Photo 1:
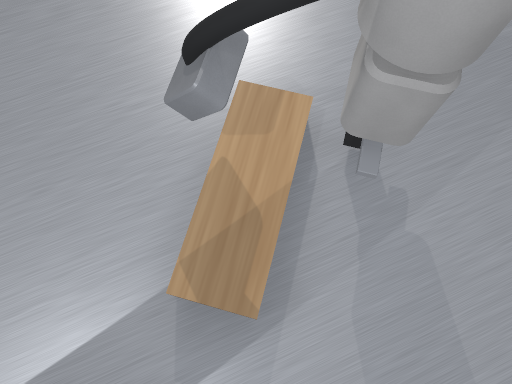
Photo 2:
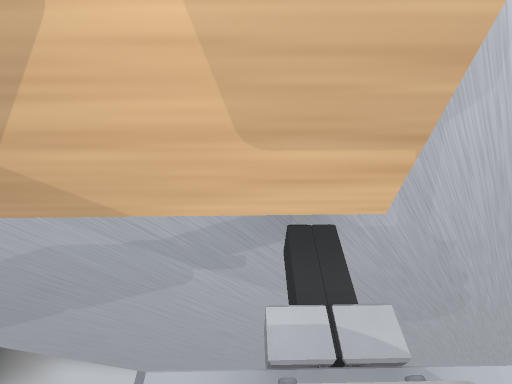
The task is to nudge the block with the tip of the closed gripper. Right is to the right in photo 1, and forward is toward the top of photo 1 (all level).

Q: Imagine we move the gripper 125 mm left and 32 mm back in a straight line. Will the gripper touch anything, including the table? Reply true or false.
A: true
